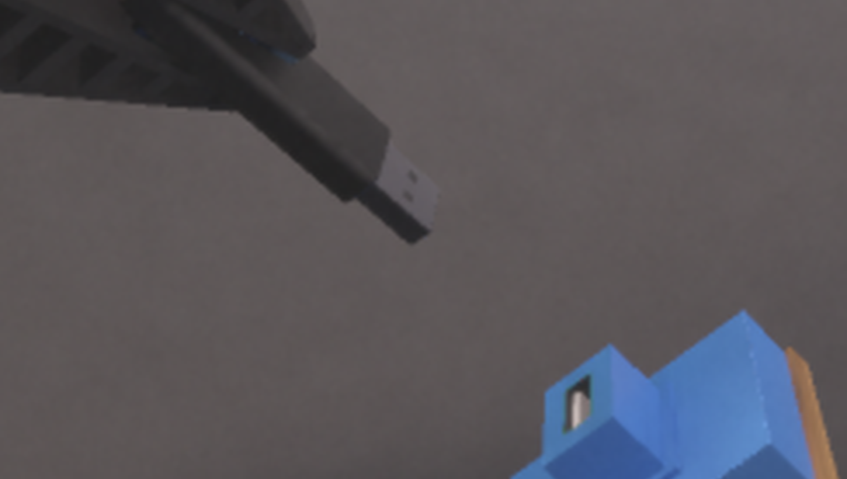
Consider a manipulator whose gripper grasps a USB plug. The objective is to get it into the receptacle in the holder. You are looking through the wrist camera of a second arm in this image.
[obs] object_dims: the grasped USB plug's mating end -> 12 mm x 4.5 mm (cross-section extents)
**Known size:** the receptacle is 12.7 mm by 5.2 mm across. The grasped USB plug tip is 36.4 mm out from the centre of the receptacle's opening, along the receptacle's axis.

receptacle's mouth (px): (577, 403)
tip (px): (426, 217)
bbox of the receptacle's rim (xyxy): [564, 373, 590, 434]
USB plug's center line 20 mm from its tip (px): (328, 131)
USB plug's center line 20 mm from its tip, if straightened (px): (329, 125)
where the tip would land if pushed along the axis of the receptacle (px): (580, 364)
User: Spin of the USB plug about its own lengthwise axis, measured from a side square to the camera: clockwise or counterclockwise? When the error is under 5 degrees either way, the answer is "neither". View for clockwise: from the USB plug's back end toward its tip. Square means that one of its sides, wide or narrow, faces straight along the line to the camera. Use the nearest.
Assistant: clockwise
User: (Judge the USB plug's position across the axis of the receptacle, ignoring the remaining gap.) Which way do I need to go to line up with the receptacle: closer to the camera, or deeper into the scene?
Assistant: Closer to the camera.
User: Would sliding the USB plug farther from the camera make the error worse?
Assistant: Yes
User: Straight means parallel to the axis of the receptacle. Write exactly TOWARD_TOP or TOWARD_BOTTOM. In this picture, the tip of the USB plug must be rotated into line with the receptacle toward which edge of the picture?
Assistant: TOWARD_BOTTOM
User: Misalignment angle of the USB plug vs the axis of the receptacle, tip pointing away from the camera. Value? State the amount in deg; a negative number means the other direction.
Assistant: 6
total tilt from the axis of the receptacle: 6 degrees
